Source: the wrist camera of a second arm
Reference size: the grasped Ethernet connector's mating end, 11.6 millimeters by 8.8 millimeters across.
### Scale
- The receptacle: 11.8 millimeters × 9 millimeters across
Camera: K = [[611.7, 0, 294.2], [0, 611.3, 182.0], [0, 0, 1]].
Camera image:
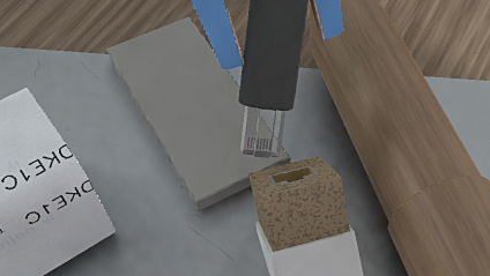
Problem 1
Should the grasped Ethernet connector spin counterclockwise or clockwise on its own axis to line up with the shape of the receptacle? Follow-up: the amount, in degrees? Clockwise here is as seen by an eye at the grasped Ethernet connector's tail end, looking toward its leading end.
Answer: counterclockwise, 2°

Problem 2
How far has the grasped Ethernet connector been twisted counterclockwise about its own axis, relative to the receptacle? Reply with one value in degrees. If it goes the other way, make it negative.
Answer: -2

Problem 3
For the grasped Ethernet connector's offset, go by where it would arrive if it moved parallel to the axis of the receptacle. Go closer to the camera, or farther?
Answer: Closer.

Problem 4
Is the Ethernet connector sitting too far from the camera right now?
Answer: Yes
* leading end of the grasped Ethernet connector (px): (259, 153)
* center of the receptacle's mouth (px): (292, 175)
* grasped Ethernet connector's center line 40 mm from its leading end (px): (276, 22)
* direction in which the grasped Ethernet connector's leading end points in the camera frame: [-0.14, 0.95, 0.27]
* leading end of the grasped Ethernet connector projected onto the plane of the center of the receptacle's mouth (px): (263, 172)
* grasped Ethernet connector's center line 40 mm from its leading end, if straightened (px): (232, 24)
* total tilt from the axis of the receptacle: 19°
